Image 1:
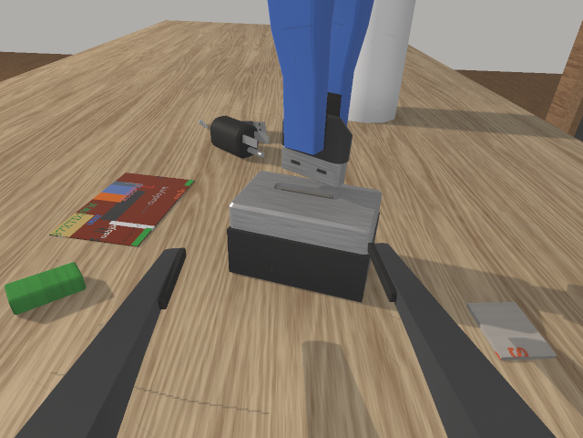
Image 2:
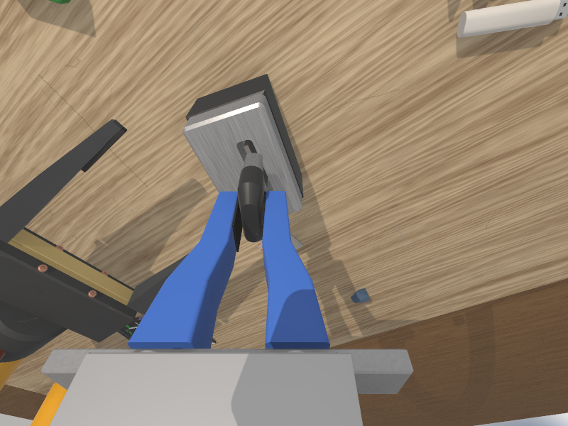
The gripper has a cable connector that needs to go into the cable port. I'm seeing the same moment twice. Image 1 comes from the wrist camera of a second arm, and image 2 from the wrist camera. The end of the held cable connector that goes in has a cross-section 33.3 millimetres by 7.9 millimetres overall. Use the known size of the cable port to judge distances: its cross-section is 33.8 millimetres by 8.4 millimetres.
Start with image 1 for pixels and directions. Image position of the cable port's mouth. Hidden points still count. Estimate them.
(307, 190)
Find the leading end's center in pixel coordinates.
(311, 174)
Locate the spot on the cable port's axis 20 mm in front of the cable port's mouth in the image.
(309, 153)
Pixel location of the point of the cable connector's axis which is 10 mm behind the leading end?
(313, 155)
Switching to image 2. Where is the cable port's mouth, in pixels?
(255, 169)
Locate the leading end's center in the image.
(256, 181)
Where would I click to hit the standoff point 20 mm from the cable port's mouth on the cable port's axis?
(252, 192)
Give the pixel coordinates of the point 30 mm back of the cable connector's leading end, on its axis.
(251, 224)
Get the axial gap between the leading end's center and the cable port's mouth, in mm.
8.9 mm
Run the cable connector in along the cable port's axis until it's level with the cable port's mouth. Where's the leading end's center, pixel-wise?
(257, 171)
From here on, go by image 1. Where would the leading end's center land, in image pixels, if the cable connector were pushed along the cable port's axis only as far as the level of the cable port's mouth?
(310, 191)
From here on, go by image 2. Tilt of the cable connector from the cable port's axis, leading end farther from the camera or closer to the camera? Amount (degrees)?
Closer, 1.7 deg
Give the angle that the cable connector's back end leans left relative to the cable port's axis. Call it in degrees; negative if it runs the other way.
-0.5
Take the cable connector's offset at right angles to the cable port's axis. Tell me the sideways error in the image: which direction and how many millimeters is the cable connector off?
Right, 1.0 mm
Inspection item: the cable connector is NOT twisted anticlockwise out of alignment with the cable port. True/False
True
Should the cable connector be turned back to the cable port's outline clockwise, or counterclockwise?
counterclockwise
